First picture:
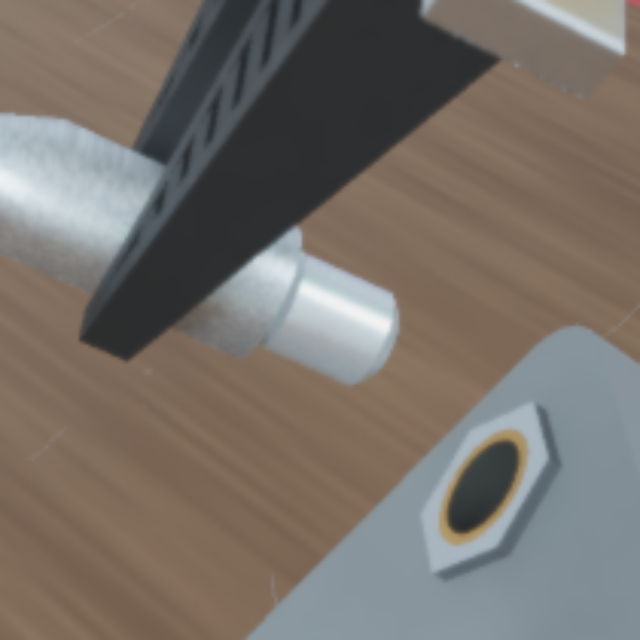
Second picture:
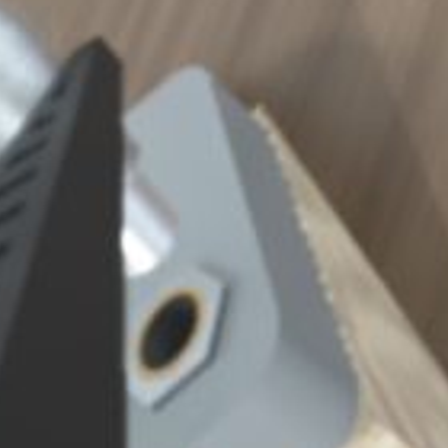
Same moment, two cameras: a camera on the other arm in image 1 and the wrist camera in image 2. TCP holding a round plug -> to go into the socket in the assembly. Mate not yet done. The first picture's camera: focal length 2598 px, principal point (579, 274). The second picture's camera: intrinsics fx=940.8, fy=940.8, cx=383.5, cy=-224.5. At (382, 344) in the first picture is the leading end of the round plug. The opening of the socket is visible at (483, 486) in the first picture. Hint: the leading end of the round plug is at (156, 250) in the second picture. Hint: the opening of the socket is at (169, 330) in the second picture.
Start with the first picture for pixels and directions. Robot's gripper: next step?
Swing the round plug's back end 9 deg toward the top of the picture and 7 deg toward the viewer, pivoting on its tip. Move the round plug 7 mm toward the bottom of the picture and 8 mm toward the viewer. Then guide it straight in.
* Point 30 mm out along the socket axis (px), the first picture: (266, 345)
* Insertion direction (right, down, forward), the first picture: [0.72, 0.52, 0.45]
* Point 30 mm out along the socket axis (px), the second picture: (35, 230)
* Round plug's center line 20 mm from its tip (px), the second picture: (69, 155)
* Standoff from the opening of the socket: 16 mm
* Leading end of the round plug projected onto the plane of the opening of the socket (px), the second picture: (221, 303)
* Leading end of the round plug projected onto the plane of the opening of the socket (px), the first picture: (489, 417)
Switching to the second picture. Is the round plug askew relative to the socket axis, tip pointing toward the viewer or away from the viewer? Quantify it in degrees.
9 deg toward
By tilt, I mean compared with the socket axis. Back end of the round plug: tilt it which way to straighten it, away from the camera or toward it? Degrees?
Toward the camera, 9°
